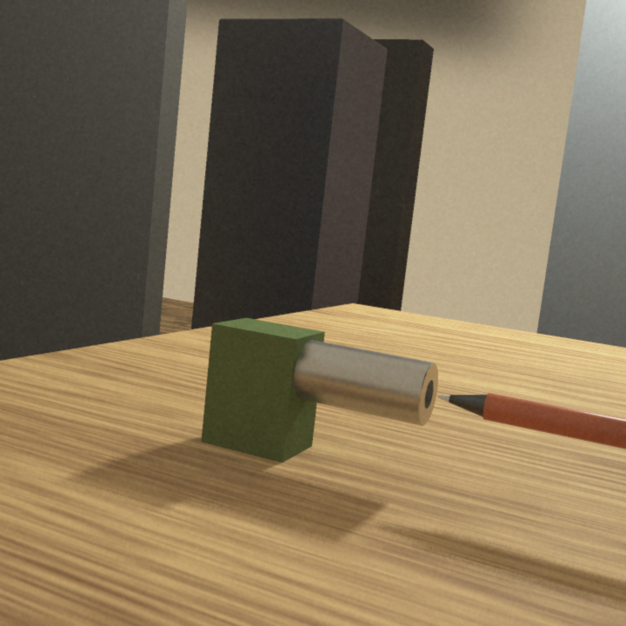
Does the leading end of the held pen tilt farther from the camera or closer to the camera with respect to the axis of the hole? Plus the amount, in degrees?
0°

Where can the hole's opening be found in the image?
[429, 394]

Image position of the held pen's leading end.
[437, 396]

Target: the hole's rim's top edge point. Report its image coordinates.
[431, 379]

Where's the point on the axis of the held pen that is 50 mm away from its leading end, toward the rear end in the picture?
[585, 426]

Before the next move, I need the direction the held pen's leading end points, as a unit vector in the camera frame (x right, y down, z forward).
[-0.91, -0.15, 0.39]

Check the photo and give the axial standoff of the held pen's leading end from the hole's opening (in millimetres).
3.3 mm

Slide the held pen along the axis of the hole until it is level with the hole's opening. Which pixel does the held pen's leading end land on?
[428, 394]
